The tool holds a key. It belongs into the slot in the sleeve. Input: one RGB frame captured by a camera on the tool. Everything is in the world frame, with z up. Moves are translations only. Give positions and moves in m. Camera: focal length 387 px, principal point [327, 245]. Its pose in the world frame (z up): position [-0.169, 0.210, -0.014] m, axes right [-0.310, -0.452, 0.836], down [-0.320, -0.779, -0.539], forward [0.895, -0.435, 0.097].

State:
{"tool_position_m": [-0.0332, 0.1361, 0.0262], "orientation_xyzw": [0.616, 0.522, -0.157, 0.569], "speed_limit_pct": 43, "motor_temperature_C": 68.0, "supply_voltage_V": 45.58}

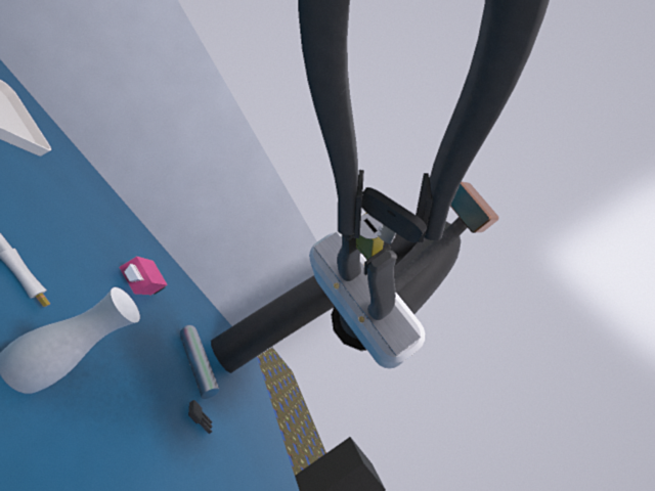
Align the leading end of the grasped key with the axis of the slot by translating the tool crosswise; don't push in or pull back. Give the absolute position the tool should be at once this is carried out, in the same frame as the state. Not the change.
[-0.0250, 0.1438, 0.0264]
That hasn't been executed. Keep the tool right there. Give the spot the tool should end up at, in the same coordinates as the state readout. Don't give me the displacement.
[-0.0332, 0.1361, 0.0262]
